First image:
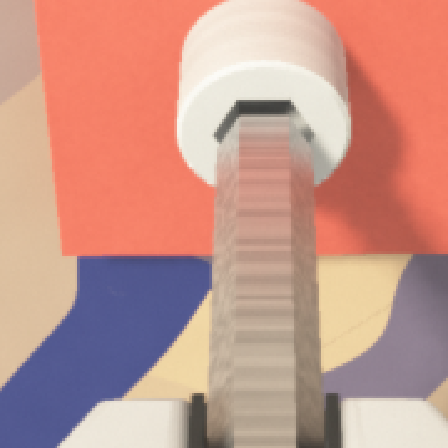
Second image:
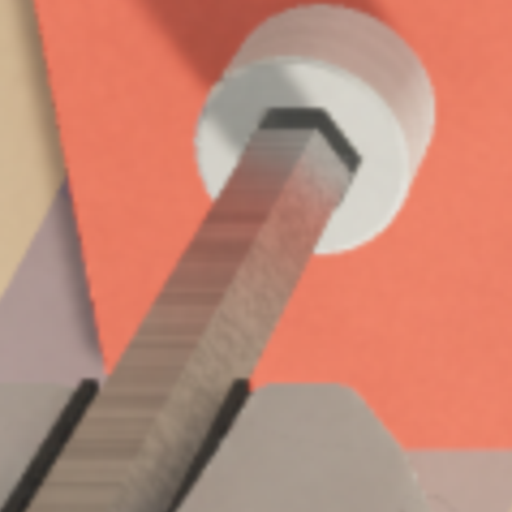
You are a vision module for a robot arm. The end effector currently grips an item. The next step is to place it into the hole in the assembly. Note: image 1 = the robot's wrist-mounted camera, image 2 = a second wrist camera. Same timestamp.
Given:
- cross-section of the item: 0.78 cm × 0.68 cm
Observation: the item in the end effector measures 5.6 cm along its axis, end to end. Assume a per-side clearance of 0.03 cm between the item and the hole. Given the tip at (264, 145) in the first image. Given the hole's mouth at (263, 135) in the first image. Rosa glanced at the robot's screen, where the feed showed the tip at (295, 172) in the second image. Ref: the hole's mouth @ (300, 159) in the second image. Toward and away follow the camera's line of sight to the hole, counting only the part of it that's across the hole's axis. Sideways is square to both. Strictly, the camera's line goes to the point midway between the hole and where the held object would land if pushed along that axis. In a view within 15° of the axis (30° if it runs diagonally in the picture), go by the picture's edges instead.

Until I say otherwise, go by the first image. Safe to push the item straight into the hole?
Yes. It's lined up and straight, so slide it straight in.

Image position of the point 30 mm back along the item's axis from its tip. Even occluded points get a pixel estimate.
(265, 422)

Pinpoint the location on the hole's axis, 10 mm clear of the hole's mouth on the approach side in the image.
(264, 213)

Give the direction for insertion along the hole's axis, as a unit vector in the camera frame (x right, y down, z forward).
[0.00, -0.60, 0.80]

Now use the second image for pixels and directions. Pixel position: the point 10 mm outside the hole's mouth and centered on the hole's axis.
(266, 221)

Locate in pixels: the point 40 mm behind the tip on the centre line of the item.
(128, 477)

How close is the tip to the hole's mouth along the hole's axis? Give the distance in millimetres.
1.7 mm

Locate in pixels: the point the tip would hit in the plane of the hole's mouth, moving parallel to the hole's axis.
(301, 162)

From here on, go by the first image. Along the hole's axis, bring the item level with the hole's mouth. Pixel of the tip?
(264, 133)
